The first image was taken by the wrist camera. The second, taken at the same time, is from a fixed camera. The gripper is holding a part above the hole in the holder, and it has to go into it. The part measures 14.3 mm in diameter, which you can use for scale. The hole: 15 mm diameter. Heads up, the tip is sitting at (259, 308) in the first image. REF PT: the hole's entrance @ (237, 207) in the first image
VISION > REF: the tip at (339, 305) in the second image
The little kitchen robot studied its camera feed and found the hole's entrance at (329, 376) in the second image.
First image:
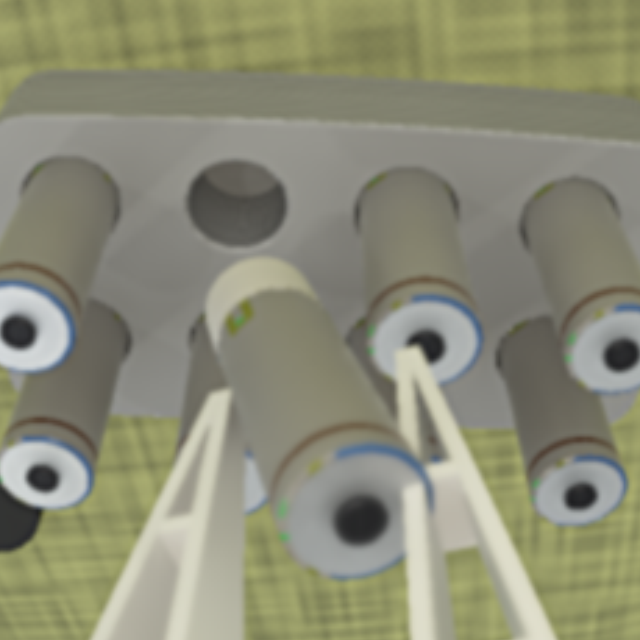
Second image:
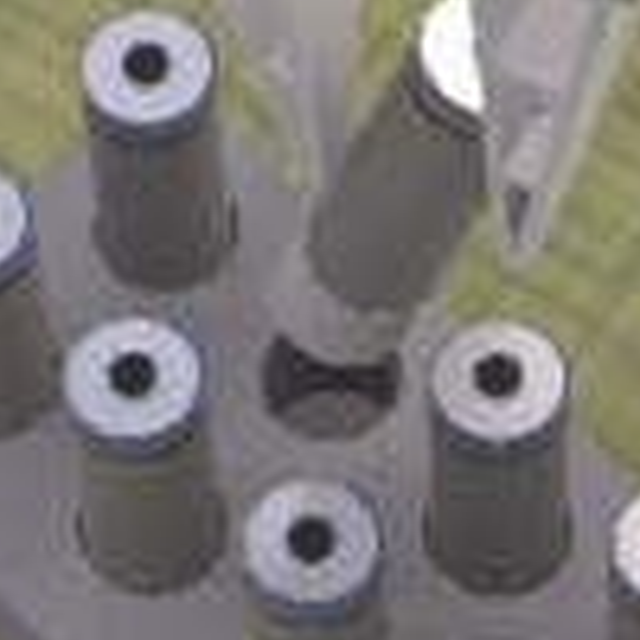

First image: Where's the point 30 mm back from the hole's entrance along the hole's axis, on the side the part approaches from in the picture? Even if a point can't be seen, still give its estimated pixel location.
(221, 324)
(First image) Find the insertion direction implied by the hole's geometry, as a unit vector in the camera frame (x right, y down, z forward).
[0.00, -0.61, 0.79]
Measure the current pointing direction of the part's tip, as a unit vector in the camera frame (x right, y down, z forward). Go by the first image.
[-0.23, -0.41, 0.88]
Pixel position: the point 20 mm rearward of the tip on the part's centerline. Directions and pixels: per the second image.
(397, 209)
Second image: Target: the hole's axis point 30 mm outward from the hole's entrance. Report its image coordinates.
(320, 234)
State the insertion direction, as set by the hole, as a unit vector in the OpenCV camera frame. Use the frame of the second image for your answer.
[0.02, 0.46, 0.89]
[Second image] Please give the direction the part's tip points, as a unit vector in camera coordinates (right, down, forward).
[-0.30, 0.44, 0.85]
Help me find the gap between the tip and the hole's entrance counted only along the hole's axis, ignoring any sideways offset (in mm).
23
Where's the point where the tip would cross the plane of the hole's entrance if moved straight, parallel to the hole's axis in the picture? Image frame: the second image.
(345, 414)
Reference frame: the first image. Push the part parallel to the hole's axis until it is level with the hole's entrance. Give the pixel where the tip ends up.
(266, 219)
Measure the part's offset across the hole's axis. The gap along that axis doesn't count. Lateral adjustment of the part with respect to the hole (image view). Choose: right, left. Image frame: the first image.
Left
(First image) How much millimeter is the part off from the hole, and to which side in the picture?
5 mm to the right
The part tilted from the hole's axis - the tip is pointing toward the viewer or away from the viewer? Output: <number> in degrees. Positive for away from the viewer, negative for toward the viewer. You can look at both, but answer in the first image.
+14
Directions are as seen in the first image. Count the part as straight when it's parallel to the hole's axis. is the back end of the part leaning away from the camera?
no
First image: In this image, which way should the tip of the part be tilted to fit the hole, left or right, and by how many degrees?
Right, 11 degrees
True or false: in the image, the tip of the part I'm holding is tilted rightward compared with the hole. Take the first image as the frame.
False
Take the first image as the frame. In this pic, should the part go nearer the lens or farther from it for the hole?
Nearer
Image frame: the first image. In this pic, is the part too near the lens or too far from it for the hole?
Too far
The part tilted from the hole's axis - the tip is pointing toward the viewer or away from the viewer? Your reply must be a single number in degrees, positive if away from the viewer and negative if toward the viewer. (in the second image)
+1
